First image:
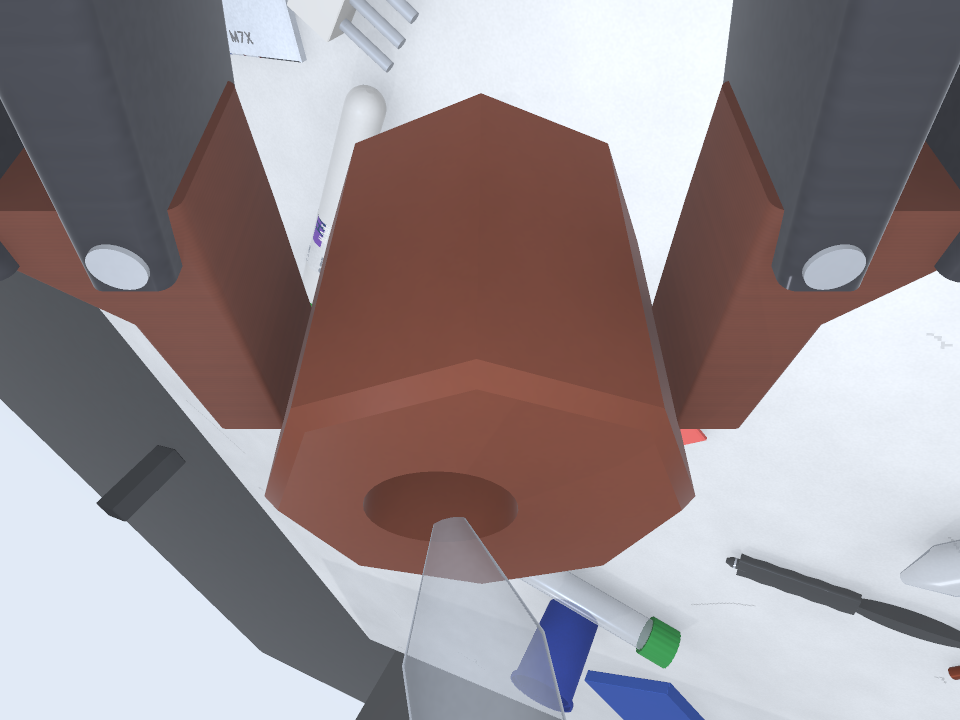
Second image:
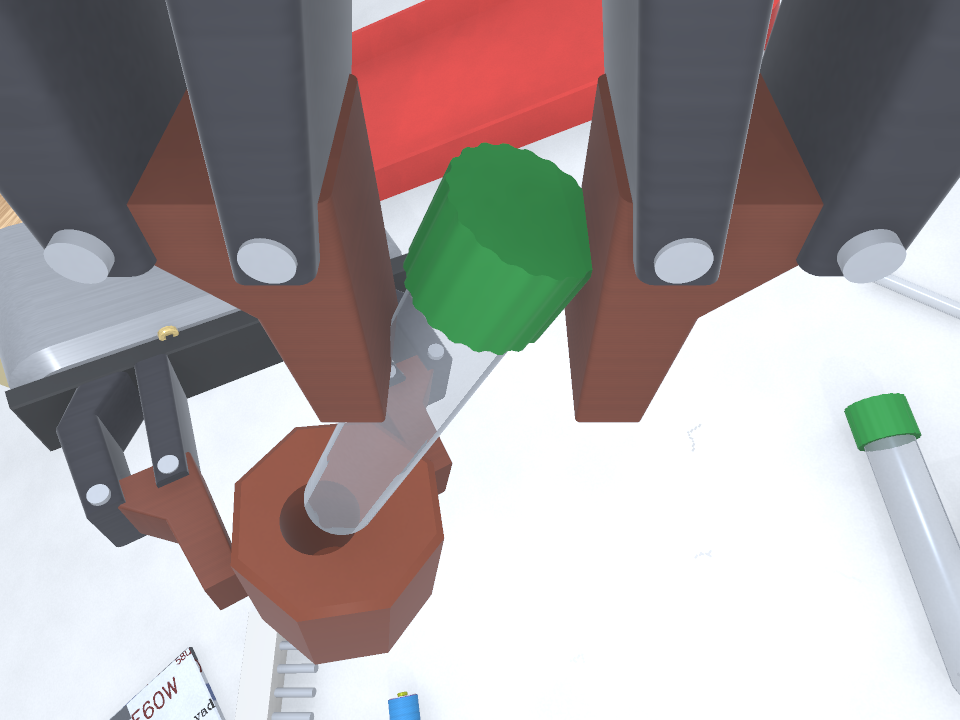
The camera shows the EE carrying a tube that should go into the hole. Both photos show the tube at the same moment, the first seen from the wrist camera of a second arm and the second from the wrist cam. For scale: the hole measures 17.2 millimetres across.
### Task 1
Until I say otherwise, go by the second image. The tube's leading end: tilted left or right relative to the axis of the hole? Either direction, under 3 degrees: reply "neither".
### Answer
Left
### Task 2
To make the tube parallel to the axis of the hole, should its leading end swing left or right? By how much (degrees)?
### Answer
Right, 15 degrees
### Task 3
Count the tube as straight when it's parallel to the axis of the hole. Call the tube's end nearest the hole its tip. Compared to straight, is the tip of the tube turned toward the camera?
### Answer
No
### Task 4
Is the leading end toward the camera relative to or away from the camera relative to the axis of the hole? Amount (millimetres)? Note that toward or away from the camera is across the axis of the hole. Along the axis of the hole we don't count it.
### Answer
Toward, 1 mm
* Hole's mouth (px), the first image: (441, 510)
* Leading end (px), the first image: (449, 522)
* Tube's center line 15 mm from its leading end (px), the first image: (477, 666)
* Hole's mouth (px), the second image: (320, 516)
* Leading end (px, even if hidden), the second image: (327, 520)
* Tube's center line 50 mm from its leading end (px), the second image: (394, 417)
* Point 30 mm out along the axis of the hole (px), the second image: (307, 453)
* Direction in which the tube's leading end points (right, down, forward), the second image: [-0.41, 0.52, 0.75]
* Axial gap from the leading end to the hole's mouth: 1 mm
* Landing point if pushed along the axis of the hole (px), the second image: (327, 521)
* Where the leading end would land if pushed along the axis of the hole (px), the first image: (449, 517)
